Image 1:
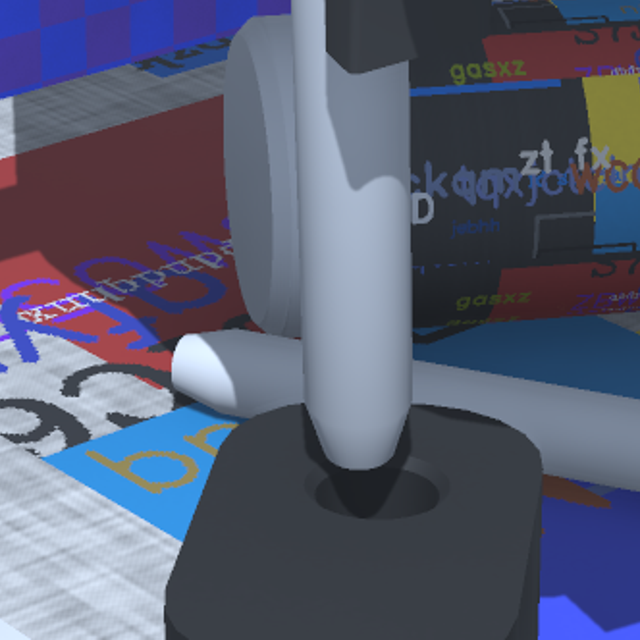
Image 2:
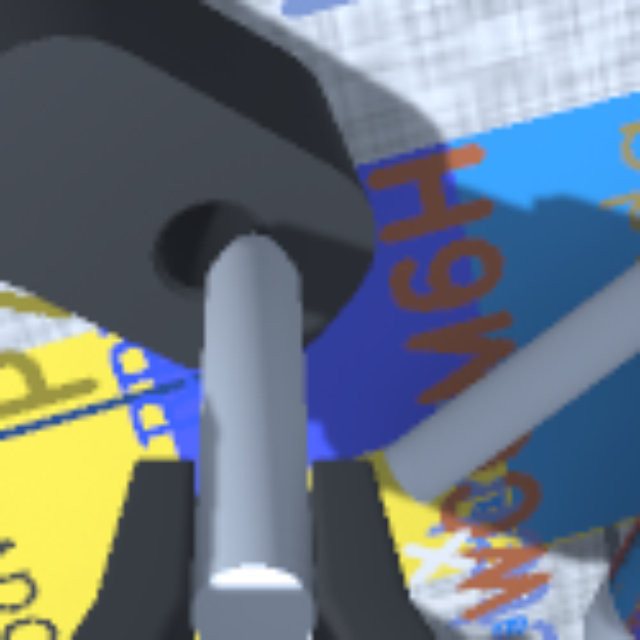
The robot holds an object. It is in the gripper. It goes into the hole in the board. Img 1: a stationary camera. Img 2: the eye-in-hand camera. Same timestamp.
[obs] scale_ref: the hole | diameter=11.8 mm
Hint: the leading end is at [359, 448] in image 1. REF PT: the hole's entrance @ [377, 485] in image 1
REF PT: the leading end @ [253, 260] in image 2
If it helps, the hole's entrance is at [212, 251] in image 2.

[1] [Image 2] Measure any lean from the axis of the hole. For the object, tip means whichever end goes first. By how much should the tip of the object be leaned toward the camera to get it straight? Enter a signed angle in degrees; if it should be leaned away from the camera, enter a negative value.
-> 8.1°
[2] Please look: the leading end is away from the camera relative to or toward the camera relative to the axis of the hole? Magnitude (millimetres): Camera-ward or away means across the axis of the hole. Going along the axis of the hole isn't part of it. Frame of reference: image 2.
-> away, 1.4 mm
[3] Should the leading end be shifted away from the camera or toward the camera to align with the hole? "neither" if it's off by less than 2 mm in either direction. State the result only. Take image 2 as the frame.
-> neither
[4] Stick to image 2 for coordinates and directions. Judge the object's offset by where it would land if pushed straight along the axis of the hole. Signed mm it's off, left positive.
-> -4.2 mm
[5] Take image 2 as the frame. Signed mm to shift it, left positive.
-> 4.2 mm
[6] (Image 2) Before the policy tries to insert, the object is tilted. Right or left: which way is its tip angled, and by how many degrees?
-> Right, 7.3 degrees
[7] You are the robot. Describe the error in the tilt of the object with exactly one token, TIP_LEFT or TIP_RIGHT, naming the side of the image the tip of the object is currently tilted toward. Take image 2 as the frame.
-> TIP_RIGHT
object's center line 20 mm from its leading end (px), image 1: [355, 274]
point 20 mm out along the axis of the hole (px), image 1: [378, 290]
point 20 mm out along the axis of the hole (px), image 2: [238, 355]
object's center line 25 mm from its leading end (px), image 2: [253, 374]
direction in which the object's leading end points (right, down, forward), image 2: [0.00, -0.55, 0.83]
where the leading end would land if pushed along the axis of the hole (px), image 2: [250, 252]
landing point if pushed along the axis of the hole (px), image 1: [359, 465]
